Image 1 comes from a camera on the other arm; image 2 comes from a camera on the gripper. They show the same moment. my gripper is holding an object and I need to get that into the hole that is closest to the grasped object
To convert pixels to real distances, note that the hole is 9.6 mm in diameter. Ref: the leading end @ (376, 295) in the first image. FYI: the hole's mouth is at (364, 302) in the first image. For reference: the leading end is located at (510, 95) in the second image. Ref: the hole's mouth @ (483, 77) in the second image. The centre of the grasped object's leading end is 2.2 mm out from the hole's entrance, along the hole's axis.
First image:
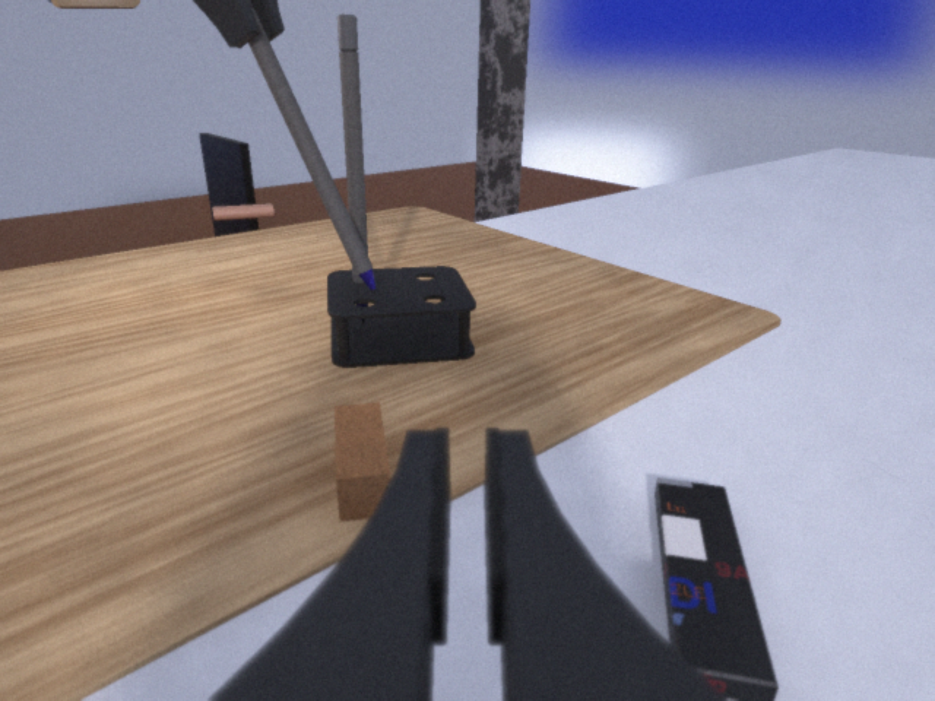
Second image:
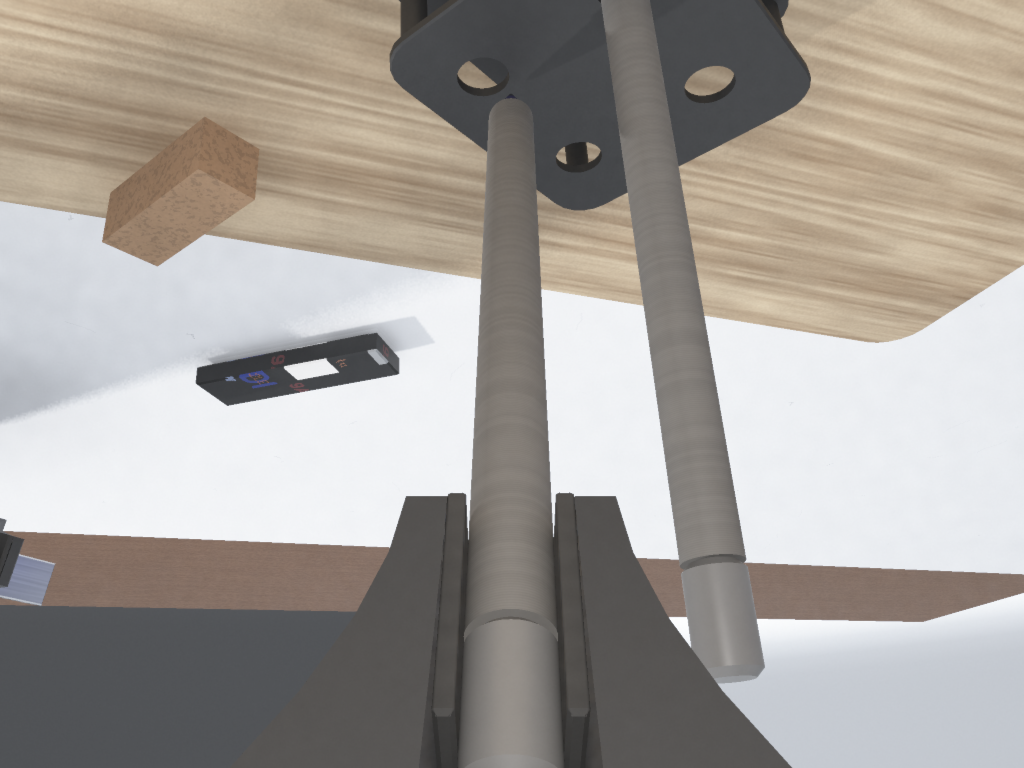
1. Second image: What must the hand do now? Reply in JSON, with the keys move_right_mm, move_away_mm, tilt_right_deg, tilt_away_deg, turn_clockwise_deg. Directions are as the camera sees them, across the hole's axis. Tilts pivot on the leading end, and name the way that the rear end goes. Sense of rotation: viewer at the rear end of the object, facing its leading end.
{"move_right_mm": -4.9, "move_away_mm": -2.8, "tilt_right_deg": 2, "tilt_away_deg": 26, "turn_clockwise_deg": 0}
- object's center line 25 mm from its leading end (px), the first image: (351, 241)
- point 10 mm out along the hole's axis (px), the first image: (363, 280)
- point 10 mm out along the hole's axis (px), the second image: (485, 119)
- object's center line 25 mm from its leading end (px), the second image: (510, 153)
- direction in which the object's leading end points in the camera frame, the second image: [0.00, -0.62, 0.78]
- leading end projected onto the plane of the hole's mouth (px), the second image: (510, 86)
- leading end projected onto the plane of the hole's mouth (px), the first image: (376, 300)
